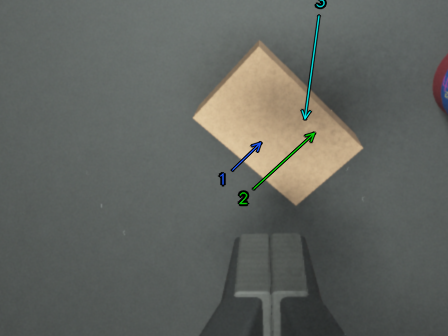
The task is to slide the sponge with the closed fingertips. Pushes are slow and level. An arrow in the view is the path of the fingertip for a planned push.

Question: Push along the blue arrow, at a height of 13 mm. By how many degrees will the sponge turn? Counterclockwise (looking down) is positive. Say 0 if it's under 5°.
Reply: 0
